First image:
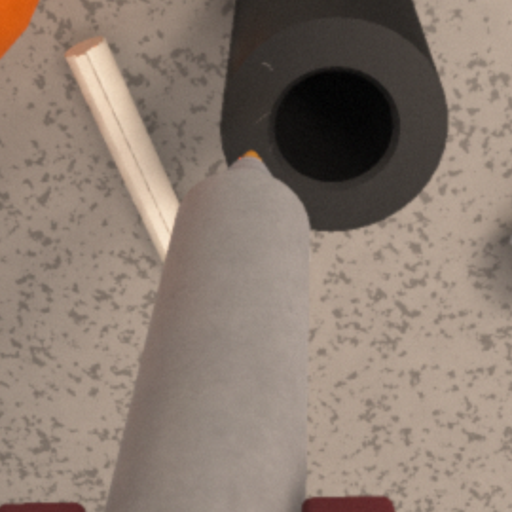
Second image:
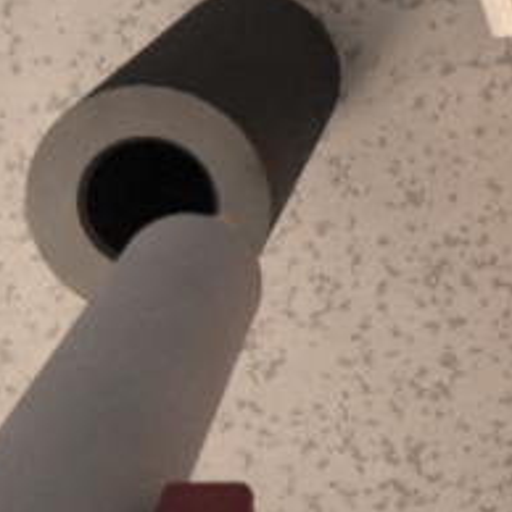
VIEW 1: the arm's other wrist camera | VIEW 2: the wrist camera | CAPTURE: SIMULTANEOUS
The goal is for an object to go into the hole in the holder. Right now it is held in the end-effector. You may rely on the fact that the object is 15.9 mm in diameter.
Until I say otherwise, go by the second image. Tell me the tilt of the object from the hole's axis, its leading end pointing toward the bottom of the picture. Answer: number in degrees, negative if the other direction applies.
0.0
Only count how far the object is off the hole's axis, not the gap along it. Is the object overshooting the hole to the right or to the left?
right
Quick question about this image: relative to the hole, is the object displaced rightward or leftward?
It's displaced rightward.
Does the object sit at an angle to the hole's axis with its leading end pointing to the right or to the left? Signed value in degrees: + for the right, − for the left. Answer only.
-1.5
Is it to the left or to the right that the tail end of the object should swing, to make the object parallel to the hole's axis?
Left
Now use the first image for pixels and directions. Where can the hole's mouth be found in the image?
(333, 130)
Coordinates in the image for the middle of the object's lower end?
(251, 156)
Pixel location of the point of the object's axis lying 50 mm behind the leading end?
(224, 372)
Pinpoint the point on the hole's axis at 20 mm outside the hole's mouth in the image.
(340, 193)
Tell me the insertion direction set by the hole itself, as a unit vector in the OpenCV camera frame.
[0.02, -0.54, 0.84]
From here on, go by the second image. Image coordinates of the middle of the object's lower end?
(224, 220)
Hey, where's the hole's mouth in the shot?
(147, 204)
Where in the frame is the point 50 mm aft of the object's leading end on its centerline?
(129, 394)
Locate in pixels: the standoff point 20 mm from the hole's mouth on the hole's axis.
(104, 257)
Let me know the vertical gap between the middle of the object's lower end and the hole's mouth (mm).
7.3 mm
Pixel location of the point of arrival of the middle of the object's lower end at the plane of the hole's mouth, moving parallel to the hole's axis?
(235, 202)
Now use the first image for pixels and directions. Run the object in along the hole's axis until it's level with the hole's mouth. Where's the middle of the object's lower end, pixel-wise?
(252, 134)
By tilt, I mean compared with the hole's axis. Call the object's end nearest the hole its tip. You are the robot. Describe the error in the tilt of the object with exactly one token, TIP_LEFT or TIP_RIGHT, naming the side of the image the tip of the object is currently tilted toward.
TIP_RIGHT
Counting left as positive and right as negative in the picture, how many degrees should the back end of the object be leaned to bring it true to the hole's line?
-1.5°
